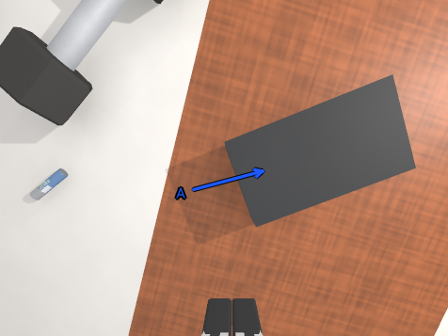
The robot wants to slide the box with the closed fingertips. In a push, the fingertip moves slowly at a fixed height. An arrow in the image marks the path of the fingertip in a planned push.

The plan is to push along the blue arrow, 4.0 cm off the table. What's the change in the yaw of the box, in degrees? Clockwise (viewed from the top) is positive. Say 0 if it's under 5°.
0
